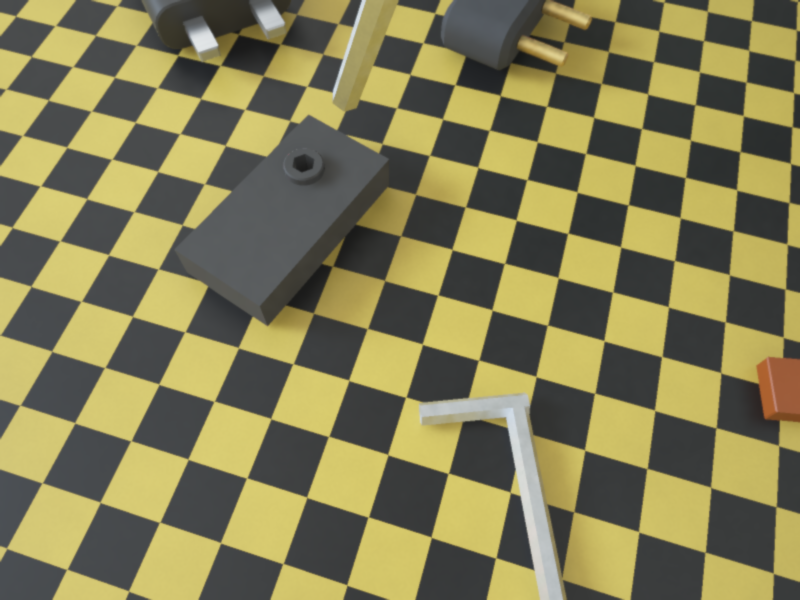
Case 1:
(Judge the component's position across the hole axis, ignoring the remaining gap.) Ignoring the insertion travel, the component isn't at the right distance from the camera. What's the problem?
It's too close to the camera.

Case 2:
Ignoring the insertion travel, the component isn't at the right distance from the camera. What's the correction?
Move it farther from the camera.

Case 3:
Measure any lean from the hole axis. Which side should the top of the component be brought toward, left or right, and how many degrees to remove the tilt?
Left, 13°

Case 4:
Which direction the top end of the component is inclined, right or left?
It is inclined to the right.

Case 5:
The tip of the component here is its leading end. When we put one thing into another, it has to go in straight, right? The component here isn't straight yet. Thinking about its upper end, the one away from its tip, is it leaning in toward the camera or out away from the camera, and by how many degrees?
In toward the camera, 13 degrees.

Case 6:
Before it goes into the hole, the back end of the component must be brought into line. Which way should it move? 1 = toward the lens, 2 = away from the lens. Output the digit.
2

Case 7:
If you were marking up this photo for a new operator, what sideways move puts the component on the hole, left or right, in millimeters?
Left, 11 mm

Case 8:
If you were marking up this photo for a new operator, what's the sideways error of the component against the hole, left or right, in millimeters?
Right, 11 mm

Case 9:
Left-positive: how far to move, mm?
11 mm
